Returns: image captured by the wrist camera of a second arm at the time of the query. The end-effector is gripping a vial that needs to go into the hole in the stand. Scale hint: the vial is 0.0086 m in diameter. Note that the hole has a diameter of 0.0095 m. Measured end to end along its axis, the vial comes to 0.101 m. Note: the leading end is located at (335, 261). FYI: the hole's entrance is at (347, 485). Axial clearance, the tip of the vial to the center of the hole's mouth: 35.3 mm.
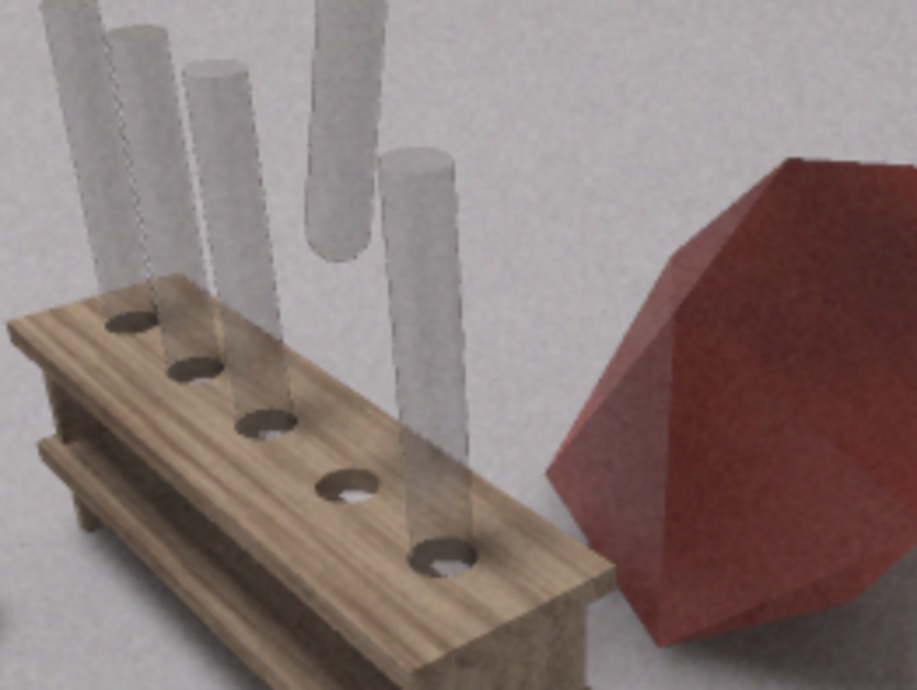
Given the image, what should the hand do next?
Swing the vial's tail end 9 degrees left and 13 degrees closer to the camera, pivoting on its leading end. Move the vial 1.6 mm left. Then slide it straight in.
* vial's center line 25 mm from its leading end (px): (348, 65)
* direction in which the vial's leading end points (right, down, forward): [-0.13, 0.94, 0.32]
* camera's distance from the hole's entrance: 20.3 cm
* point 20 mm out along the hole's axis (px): (334, 364)
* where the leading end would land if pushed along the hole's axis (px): (359, 485)
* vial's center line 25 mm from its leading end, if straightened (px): (316, 71)
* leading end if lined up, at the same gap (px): (323, 261)
